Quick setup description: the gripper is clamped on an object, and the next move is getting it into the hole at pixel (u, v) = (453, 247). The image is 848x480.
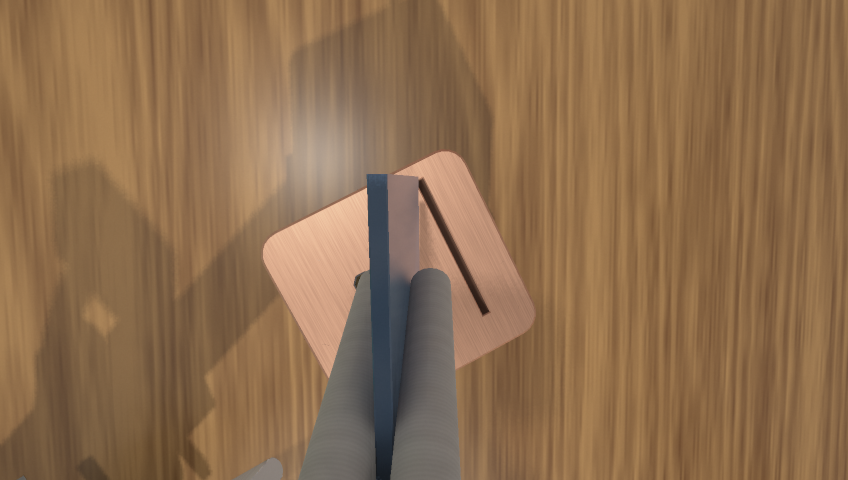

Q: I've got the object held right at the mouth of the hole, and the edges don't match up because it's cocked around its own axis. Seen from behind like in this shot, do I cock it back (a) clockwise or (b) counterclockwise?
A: b

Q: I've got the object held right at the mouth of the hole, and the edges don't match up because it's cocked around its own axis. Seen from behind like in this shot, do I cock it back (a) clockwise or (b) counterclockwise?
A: b

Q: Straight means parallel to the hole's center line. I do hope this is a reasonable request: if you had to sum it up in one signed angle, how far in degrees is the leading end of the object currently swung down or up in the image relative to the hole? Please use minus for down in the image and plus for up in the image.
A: +6°

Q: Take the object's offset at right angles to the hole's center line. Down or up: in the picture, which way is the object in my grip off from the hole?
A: down

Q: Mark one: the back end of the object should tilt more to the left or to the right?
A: right

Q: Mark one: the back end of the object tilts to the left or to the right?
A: left

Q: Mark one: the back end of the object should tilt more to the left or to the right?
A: right

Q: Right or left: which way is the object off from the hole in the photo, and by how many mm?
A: Left, 17.6 mm

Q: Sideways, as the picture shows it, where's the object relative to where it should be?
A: Too far left
